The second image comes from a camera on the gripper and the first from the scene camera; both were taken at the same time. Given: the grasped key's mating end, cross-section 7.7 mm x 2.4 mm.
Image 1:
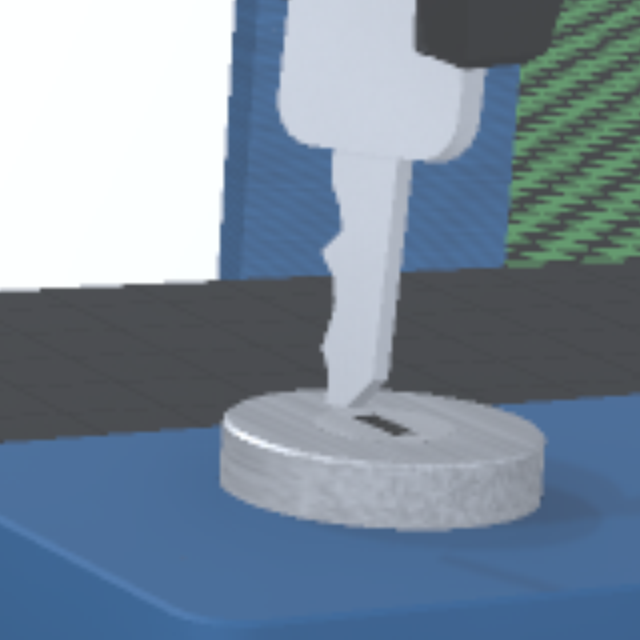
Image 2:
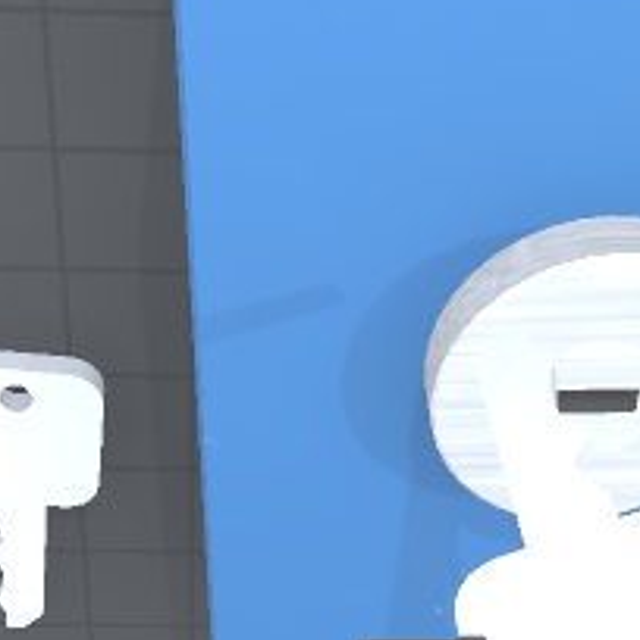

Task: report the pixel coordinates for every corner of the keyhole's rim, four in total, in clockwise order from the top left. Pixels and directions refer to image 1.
(349, 416), (374, 414), (419, 434), (394, 436)

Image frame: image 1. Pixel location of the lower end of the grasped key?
(343, 405)

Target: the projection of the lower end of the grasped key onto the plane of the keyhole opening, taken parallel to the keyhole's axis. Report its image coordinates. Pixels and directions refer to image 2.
(507, 305)

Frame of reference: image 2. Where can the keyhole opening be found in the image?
(595, 401)

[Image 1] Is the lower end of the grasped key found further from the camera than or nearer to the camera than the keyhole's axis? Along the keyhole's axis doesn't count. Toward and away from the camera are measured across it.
nearer

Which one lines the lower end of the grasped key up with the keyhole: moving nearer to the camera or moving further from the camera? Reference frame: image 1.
further

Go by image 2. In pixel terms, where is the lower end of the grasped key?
(514, 338)

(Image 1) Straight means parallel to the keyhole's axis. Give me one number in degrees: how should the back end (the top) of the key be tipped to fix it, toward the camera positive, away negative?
+7°

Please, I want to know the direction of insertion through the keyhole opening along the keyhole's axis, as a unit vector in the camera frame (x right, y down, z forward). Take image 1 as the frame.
[-0.05, 0.96, 0.26]

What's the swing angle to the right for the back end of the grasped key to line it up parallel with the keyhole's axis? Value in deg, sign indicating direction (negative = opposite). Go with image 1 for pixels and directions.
-3

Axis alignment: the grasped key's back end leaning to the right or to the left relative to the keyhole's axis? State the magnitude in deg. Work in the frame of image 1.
3° right

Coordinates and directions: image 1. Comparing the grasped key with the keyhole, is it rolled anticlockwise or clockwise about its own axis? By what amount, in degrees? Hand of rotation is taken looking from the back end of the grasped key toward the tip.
21° anticlockwise

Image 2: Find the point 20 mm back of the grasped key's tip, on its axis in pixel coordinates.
(566, 509)

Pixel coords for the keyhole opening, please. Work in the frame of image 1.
(384, 425)

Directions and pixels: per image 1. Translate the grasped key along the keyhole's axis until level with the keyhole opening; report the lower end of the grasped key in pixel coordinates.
(340, 456)

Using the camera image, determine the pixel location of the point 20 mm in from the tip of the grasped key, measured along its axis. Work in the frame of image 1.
(367, 194)

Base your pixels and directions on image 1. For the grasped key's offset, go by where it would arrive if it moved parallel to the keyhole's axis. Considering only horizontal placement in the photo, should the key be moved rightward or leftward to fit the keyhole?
It should be moved rightward.

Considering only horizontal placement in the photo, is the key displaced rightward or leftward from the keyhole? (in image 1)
It's displaced leftward.

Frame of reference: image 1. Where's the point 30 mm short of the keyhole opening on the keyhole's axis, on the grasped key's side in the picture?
(406, 120)
